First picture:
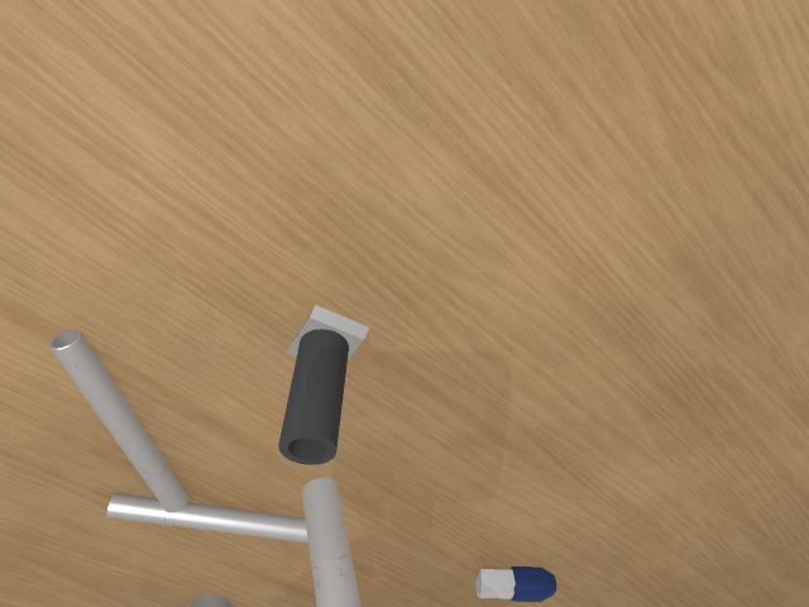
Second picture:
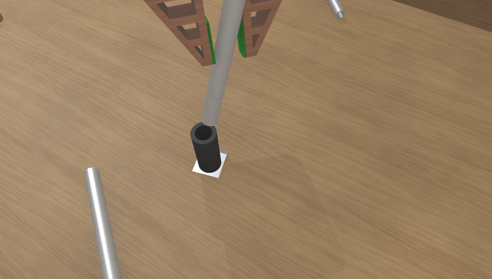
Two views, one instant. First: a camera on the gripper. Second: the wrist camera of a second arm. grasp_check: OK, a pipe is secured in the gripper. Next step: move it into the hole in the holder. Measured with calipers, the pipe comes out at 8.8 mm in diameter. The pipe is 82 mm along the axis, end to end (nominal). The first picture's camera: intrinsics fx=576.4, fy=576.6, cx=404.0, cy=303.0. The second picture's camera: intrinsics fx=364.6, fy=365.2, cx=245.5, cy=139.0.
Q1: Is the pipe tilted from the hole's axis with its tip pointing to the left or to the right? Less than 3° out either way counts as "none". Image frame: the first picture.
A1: Left
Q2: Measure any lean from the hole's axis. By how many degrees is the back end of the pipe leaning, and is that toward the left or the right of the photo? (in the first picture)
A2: 14°, toward the right.
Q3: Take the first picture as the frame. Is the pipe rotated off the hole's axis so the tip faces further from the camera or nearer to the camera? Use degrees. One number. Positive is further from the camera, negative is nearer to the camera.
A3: 10
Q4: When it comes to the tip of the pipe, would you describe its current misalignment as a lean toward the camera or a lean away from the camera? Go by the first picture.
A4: Away
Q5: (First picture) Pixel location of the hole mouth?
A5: [307, 449]
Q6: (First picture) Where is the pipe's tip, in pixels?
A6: [319, 489]
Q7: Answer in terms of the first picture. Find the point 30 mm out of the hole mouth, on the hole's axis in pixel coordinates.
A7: [288, 567]
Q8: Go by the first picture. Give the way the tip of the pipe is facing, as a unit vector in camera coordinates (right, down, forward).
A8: [-0.25, -0.57, 0.78]
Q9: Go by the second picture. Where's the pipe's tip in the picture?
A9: [209, 120]
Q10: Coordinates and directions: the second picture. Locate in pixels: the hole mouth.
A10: [203, 132]
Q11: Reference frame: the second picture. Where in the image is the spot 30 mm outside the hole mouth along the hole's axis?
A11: [196, 100]
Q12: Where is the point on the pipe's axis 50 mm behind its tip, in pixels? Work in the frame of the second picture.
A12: [225, 42]
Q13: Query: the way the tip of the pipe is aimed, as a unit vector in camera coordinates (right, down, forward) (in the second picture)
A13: [-0.22, 0.65, 0.73]
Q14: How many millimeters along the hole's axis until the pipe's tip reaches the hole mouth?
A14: 11.2 mm
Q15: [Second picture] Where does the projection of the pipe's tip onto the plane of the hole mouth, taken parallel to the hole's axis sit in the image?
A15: [211, 131]
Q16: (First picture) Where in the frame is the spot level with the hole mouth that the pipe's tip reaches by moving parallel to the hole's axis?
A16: [325, 450]
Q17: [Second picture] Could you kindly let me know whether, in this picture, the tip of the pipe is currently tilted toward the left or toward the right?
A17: The tip is tilted toward the left.
